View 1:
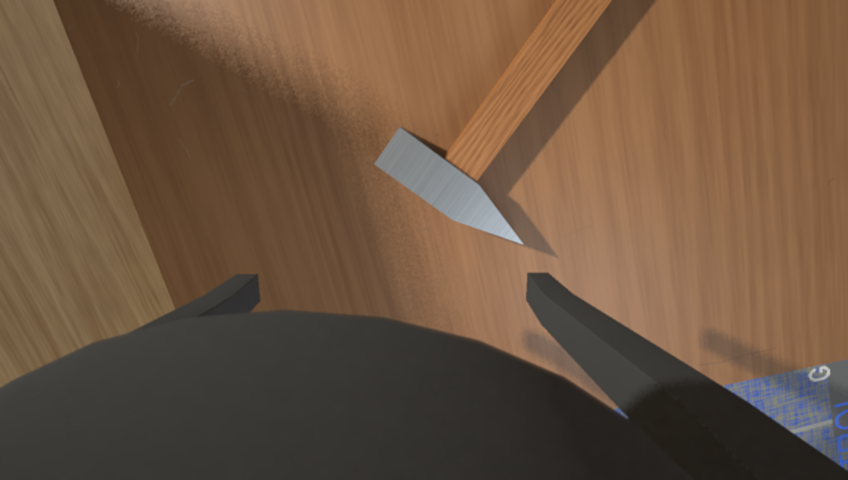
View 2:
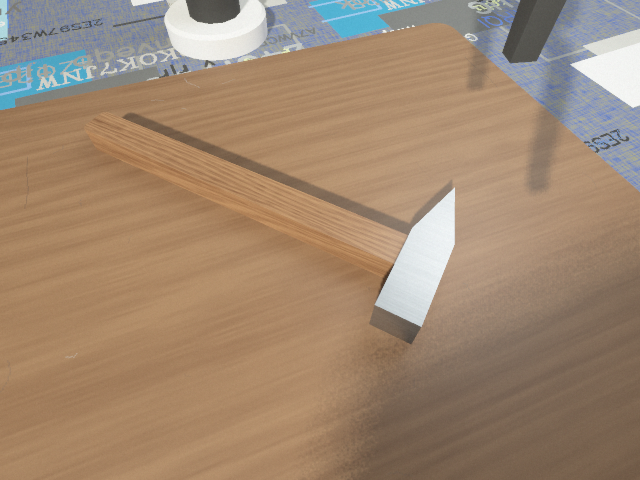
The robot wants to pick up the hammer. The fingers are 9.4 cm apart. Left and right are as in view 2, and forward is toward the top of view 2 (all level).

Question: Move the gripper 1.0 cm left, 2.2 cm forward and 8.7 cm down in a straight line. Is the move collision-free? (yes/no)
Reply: yes
